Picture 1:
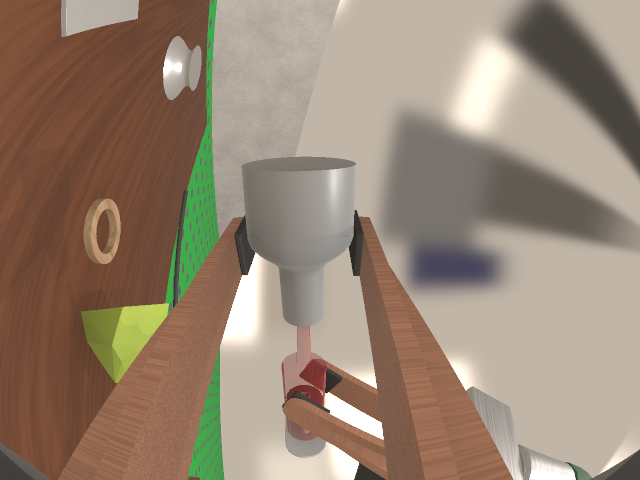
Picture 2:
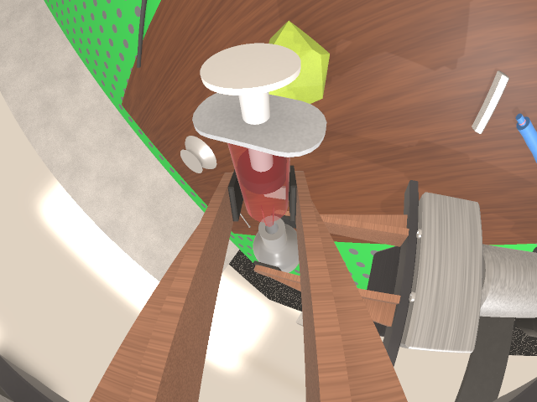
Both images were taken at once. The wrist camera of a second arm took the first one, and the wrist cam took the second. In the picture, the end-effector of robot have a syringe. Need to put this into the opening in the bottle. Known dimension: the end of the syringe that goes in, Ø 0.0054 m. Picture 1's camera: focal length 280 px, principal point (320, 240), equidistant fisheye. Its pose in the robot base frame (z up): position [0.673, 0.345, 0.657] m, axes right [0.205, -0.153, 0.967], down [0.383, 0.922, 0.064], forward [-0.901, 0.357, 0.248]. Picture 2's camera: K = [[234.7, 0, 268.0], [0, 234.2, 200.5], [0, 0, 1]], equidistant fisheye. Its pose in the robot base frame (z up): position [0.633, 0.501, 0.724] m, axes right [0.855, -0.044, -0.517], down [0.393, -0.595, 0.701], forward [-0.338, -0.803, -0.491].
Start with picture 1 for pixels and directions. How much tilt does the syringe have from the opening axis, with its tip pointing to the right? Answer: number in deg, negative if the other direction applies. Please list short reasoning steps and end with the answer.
Tip at (303, 325)
50 mm back along its center line: (304, 411)
If it were straight, that would be at (307, 405)
The difference has a component of 3.3 px to the left
At about 2.21 px/mm, that's 3.3 / 2.21 = 1.5 mm
Its tail end leans asin(1.5 / 50) = 2° that way, so its tip points to the right
So: 2
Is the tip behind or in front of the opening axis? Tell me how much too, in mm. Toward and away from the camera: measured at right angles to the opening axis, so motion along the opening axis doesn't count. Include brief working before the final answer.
Picture 1: tip at (303, 325), opening at (303, 313)
Picture 2: tip at (269, 222), opening at (271, 227)
Let g be the gap along the axis, d the offset away from picture 1's camera, and s the offset to the right in picture 1
s ≈ -0.1 mm
In picture 1 it looks 4.2 mm out along the axis: 0.79 g - 0.62 d = 4.2
In picture 2 it looks 2.6 mm out along the axis: 0.39 g + 0.57 d - 0.72 s = 2.6
Solving: g = 5.7 mm, d = 0.5 mm
So: behind, 0.5 mm
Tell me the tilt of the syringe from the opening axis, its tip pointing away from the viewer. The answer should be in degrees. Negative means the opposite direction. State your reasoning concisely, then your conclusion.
Tip at (303, 325)
50 mm back along its center line: (304, 411)
If it were straight, that would be at (307, 405)
The difference has a component of 5.7 px toward the viewer
At about 1.75 px/mm, that's 5.7 / 1.75 = 3.3 mm
Its tail end leans asin(3.3 / 50) = 4° that way, so its tip points away from the viewer
So: 4
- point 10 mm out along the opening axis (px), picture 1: (304, 335)
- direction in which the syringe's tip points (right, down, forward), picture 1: [0.02, -0.94, -0.33]
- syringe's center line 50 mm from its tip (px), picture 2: (260, 154)
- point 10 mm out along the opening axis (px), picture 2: (269, 219)
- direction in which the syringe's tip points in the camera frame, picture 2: [0.05, 0.48, 0.87]
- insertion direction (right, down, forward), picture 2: [0.12, 0.48, 0.87]
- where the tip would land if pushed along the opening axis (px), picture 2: (270, 227)
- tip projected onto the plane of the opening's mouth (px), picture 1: (302, 312)
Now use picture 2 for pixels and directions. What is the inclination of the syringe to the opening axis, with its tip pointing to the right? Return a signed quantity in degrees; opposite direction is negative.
-4
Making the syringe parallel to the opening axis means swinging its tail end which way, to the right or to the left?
left
